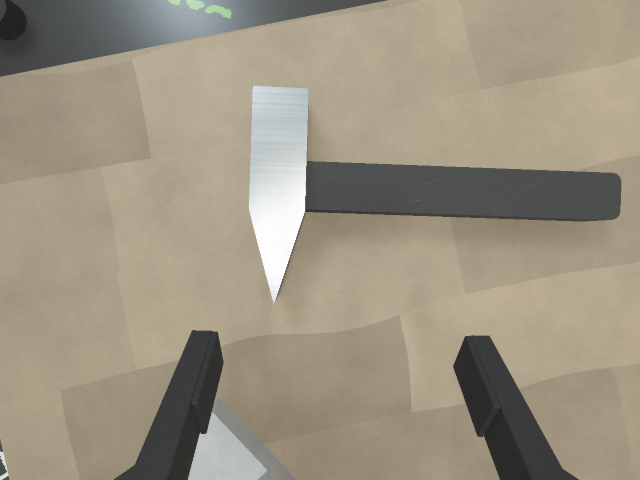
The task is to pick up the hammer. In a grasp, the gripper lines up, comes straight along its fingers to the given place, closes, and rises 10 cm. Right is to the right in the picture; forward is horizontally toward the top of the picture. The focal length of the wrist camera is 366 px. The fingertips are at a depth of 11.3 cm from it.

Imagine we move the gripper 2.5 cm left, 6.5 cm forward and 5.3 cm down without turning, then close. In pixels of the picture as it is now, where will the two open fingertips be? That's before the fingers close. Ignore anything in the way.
[194, 166] and [357, 171]

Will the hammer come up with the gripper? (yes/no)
no
